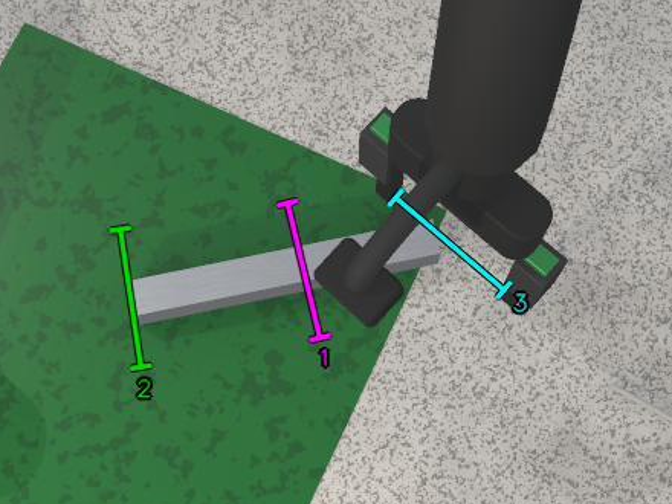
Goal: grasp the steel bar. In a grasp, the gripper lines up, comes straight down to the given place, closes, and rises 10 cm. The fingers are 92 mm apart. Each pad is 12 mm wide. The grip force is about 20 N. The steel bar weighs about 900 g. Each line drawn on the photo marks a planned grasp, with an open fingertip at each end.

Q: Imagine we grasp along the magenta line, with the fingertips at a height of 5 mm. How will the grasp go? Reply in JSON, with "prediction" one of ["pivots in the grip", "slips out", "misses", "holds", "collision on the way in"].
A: {"prediction": "holds"}
